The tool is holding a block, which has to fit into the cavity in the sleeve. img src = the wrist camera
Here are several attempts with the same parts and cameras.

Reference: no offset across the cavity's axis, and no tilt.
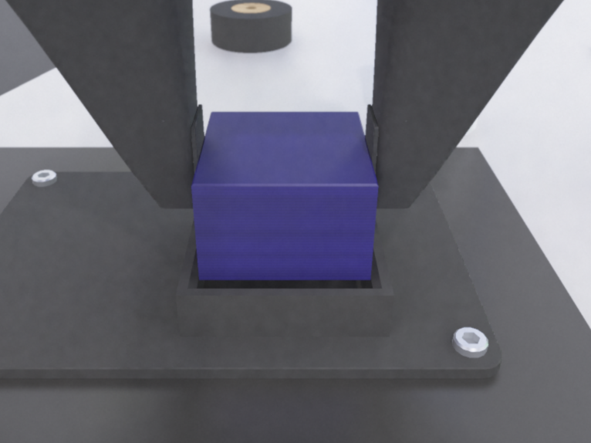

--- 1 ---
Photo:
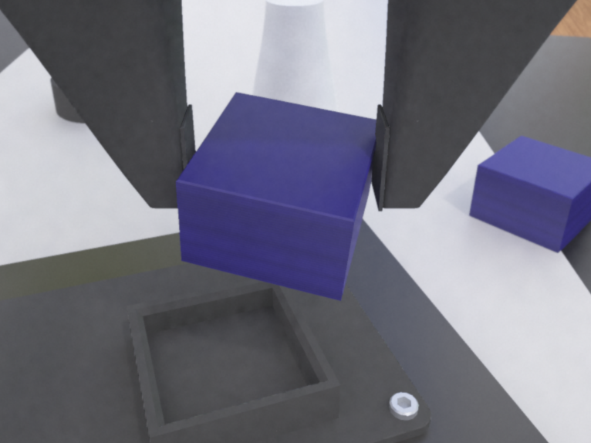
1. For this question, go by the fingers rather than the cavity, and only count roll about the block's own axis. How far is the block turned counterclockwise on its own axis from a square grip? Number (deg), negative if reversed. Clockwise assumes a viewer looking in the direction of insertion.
-16

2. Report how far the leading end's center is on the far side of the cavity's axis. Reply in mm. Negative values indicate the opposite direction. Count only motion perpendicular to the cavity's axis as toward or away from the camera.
3.8

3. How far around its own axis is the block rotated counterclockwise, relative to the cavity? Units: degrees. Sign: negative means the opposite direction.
-34

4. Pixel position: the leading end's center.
[281, 226]

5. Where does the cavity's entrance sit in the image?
[225, 342]

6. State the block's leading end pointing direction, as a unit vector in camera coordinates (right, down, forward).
[-0.05, 0.78, 0.62]

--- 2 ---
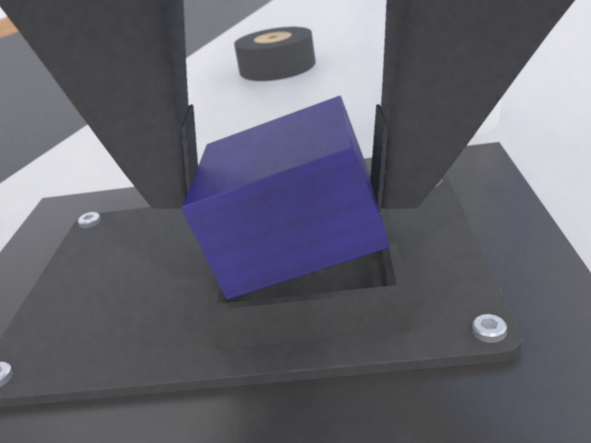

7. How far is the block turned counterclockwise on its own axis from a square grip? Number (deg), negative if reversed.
-1

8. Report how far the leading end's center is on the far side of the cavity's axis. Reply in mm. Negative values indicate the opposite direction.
-6.6

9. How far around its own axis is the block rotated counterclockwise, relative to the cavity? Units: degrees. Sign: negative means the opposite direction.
1

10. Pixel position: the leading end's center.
[306, 233]

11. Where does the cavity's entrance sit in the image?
[305, 244]

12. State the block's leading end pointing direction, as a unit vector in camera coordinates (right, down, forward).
[0.36, 0.86, 0.36]

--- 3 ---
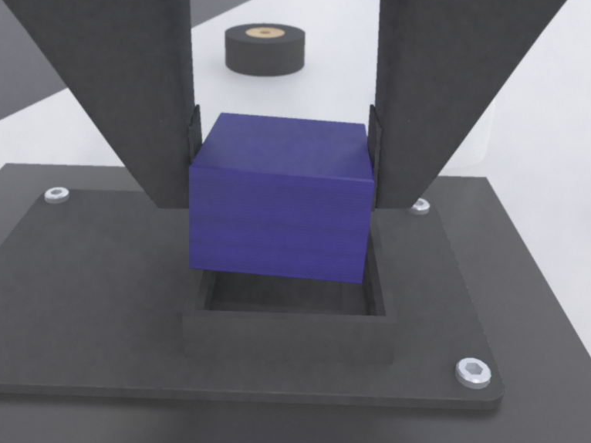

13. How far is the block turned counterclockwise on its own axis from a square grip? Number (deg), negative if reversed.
-4

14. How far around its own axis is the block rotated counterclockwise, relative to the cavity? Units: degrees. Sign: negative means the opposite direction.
-3

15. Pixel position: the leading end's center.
[281, 235]

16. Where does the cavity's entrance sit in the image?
[291, 257]

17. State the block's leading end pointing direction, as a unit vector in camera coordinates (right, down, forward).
[-0.06, 0.92, 0.38]

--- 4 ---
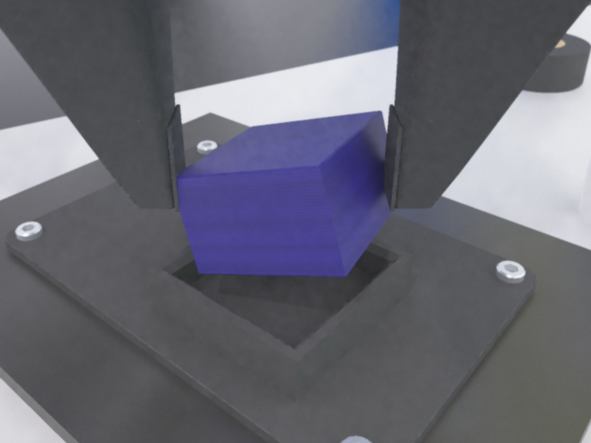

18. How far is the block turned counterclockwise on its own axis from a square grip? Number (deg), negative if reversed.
-27

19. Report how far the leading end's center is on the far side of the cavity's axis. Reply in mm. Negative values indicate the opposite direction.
0.8

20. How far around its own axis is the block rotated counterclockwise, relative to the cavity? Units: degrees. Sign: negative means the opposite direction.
14

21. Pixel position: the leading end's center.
[304, 237]

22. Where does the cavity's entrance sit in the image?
[283, 262]

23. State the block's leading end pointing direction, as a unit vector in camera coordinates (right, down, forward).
[0.24, 0.93, 0.29]

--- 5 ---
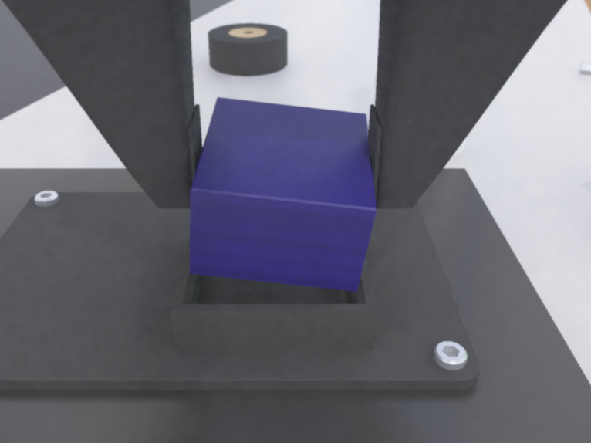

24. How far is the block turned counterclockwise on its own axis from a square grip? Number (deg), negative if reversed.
-3

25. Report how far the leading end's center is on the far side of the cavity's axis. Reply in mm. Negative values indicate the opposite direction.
-2.4

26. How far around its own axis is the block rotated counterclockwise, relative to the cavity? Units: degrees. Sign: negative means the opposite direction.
-3

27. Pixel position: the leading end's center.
[278, 227]

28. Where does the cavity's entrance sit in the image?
[275, 251]

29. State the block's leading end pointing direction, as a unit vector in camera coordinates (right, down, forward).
[-0.10, 0.80, 0.59]

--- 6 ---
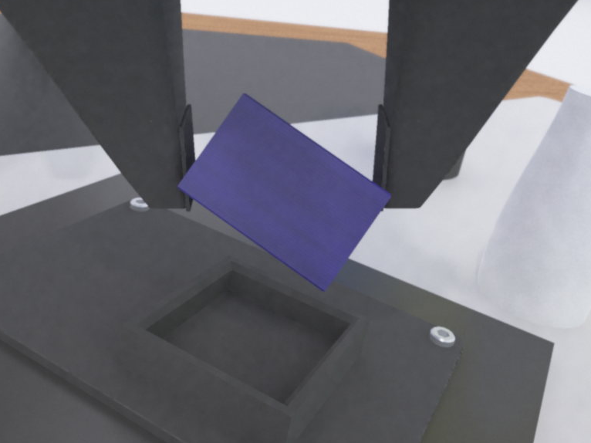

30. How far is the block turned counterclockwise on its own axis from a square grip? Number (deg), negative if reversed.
-3

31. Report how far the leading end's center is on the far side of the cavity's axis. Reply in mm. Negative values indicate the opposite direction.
-2.0

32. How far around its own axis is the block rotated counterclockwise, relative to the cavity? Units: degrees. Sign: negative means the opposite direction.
17

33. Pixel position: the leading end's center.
[257, 235]

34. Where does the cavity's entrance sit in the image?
[254, 321]

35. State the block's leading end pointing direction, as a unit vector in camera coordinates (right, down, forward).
[-0.57, 0.82, -0.02]

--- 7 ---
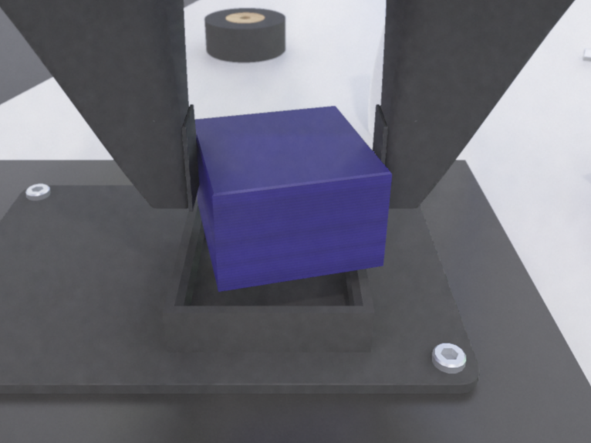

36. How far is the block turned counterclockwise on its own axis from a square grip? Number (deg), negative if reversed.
14

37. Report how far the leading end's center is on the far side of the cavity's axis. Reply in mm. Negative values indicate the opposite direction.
-1.1

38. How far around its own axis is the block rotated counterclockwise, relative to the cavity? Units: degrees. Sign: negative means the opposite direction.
14

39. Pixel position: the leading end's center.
[283, 232]

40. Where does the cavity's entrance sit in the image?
[270, 250]

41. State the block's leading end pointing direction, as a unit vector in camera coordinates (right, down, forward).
[0.00, 0.88, 0.48]
